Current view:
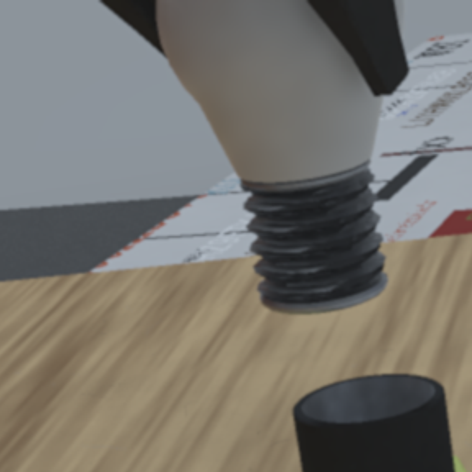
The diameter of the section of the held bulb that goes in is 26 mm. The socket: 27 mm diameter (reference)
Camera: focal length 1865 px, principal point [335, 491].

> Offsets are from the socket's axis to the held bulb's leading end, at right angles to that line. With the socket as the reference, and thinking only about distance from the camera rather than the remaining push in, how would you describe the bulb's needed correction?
Further from the camera
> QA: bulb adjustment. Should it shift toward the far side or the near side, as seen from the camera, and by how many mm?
Far side, 4.7 mm
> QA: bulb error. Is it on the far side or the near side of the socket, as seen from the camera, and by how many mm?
Near side, 4.7 mm
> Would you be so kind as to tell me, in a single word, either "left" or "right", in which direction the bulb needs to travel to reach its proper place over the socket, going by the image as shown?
right
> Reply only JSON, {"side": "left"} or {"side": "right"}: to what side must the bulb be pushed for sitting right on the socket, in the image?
{"side": "right"}
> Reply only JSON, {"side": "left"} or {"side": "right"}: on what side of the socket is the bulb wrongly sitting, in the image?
{"side": "left"}
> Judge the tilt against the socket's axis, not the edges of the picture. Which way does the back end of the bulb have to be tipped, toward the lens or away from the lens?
Away from the lens
